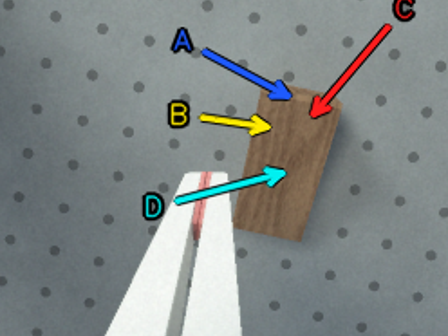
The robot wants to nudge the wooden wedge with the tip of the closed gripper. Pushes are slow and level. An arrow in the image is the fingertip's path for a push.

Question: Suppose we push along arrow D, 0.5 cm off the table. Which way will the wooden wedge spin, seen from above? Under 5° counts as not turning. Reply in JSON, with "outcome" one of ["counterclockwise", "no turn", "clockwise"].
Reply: {"outcome": "counterclockwise"}
